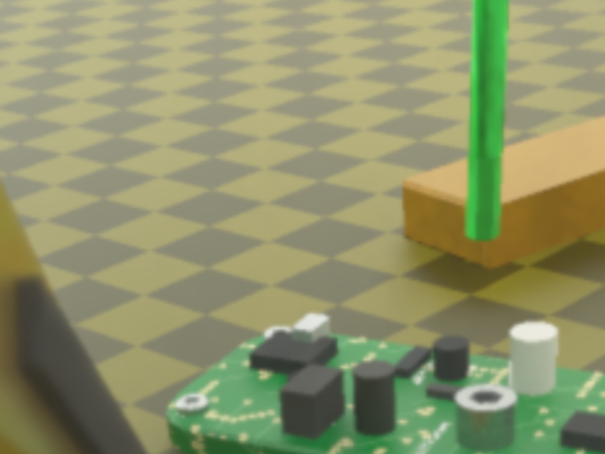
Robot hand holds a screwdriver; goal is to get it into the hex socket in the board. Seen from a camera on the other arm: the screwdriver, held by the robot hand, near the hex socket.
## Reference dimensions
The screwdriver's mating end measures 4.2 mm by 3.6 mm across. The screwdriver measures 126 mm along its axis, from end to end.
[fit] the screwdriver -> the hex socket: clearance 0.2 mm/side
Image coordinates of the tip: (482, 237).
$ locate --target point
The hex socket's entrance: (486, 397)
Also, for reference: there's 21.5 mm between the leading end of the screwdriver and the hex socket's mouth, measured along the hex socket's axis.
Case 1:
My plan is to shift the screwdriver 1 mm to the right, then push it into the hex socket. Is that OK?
Not yet. Swing the screwdriver's tail end 6 deg toward the viewer, pivoting on its tip. Roll it 4 deg anticlockwise, as seen from its tail end. Then make that move, and guide it straight in.
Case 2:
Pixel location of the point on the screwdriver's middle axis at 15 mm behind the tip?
(487, 111)
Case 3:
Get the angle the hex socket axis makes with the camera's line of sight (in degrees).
65
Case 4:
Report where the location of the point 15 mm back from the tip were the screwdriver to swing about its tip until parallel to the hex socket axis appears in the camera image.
(484, 114)
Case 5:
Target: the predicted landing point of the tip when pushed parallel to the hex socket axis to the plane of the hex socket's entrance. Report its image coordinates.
(480, 396)
